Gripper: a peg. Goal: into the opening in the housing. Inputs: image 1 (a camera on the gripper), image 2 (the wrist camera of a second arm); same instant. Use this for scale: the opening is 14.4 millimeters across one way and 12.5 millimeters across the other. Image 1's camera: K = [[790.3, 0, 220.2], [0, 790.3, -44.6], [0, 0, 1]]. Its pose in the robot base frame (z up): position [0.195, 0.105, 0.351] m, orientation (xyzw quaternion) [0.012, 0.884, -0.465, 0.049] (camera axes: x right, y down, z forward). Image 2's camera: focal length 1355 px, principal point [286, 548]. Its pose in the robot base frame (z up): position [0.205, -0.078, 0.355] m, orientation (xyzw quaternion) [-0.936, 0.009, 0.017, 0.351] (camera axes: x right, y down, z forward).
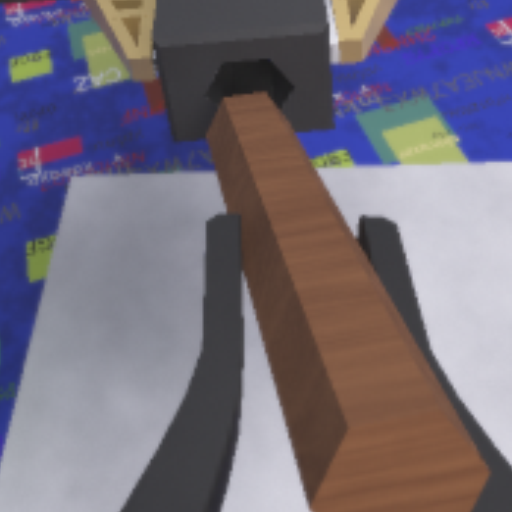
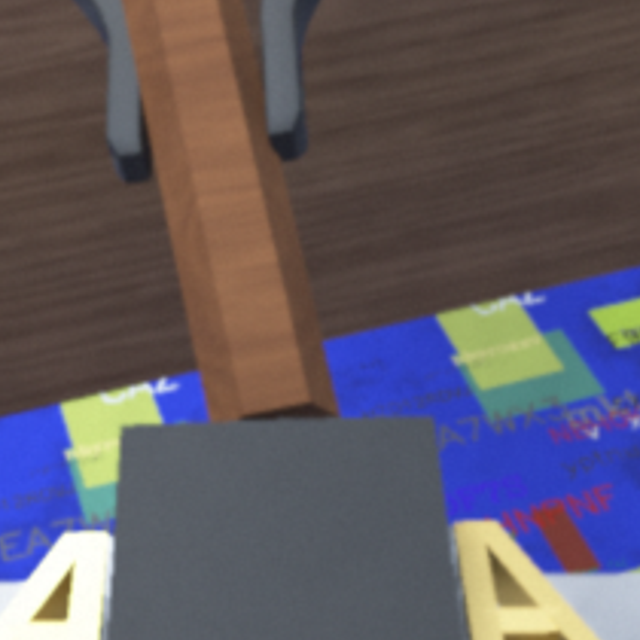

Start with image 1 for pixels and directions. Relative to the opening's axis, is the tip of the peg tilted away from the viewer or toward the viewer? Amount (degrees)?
Away, 22 degrees

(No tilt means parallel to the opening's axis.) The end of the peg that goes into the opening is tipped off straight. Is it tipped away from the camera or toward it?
away

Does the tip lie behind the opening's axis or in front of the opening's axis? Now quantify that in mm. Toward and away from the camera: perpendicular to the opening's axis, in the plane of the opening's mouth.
0.0 mm

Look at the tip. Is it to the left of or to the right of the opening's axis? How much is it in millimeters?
Left, 0.5 mm
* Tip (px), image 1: [248, 129]
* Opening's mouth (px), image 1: [249, 91]
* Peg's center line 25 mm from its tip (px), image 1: [280, 205]
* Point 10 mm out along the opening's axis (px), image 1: [251, 135]
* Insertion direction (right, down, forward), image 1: [0.01, -0.52, 0.85]
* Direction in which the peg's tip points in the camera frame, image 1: [-0.12, -0.15, 0.98]
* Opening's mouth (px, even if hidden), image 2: [274, 496]
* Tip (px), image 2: [277, 429]
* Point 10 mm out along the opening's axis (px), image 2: [272, 420]
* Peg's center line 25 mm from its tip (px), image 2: [229, 212]
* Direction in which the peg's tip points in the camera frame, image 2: [0.21, 0.94, -0.28]
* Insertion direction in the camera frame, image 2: [0.03, 0.79, -0.62]
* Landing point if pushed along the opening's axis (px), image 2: [279, 496]
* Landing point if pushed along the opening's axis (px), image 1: [247, 91]

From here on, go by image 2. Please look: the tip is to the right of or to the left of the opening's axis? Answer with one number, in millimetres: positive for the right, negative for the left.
0.5
